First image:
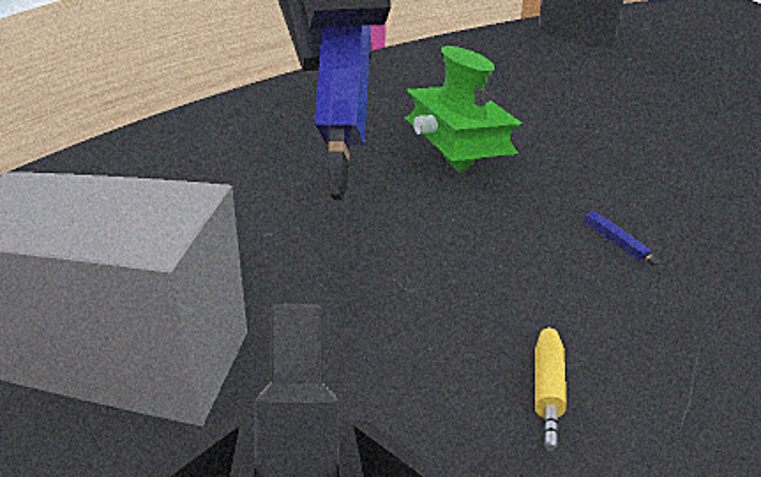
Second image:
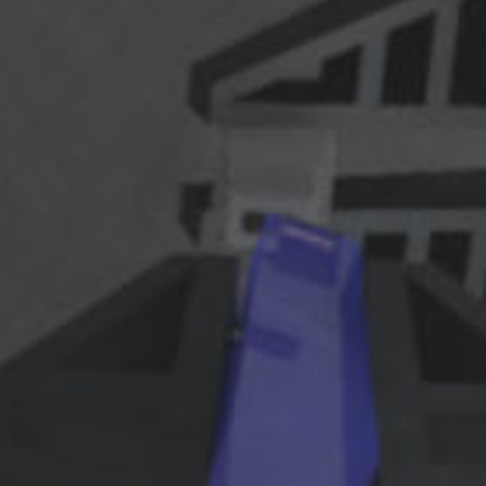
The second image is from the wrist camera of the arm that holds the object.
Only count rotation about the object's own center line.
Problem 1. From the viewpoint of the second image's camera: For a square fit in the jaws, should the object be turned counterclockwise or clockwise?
Counterclockwise
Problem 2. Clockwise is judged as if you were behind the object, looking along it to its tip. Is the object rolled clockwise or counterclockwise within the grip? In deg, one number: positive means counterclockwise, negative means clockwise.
-17
